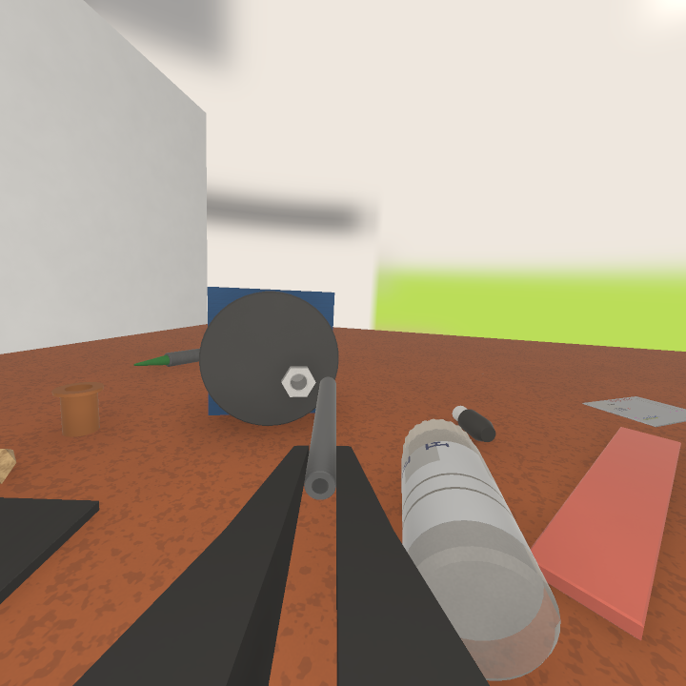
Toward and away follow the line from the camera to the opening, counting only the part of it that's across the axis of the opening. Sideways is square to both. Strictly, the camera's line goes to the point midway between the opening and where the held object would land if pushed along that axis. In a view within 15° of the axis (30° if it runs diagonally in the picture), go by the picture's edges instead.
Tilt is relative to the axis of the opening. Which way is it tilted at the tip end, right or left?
right

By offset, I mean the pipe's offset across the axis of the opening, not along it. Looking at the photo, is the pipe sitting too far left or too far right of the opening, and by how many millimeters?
Too far right, 16.2 mm

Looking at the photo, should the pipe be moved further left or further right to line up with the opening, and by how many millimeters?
Further left, 16.2 mm
